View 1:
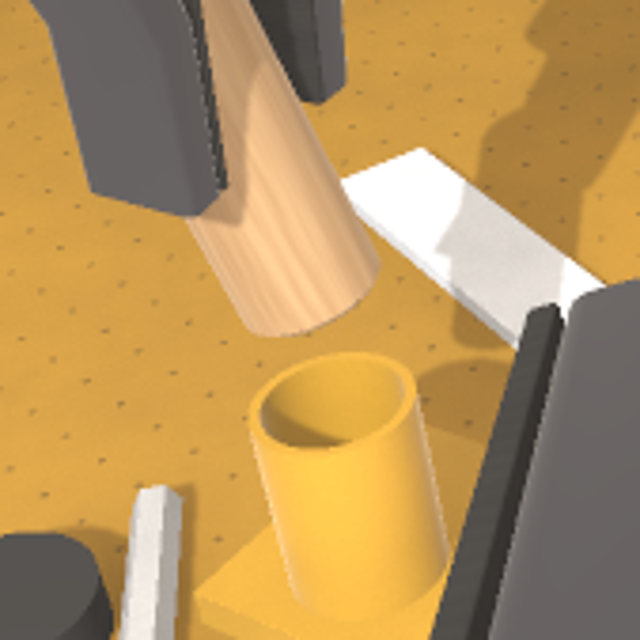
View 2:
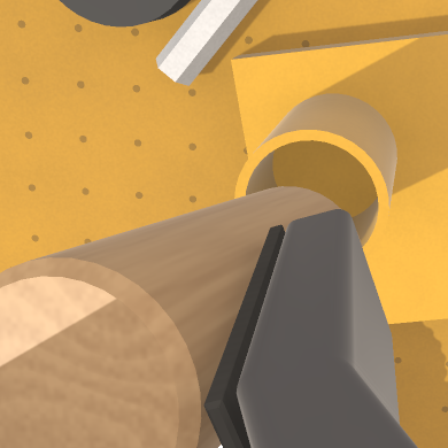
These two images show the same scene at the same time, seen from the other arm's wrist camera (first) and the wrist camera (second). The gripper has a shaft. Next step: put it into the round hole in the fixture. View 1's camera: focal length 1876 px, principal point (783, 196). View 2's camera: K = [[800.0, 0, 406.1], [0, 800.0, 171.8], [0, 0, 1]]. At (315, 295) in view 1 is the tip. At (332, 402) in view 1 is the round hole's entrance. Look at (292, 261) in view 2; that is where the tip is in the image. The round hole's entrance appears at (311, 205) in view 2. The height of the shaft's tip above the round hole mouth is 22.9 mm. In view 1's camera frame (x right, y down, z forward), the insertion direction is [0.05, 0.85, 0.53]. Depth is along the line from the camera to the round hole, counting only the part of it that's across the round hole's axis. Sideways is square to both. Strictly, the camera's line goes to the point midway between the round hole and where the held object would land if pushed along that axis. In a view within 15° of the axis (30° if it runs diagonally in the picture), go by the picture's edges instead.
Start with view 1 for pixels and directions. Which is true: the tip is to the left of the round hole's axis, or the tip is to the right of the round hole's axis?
Right
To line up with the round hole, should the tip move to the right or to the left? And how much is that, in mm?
Left, 1.2 mm
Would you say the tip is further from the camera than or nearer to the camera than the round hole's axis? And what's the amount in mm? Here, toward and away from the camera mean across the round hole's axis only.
Nearer, 1.3 mm
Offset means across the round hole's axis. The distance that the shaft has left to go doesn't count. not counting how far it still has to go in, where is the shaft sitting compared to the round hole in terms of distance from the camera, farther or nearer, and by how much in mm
nearer, 1.3 mm
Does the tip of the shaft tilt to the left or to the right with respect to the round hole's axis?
Right
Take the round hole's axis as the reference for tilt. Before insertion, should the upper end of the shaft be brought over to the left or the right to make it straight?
right
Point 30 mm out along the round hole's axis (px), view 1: (298, 257)
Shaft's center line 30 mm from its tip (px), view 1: (234, 145)
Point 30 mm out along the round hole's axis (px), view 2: (282, 267)
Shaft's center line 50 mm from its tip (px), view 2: (127, 361)
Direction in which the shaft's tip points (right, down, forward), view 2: [0.18, -0.08, 0.98]
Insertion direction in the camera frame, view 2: [0.03, -0.27, 0.96]
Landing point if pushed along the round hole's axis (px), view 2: (313, 214)
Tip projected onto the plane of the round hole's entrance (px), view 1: (340, 405)
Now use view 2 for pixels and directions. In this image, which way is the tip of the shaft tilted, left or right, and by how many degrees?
Right, 12 degrees
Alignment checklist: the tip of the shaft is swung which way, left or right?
right
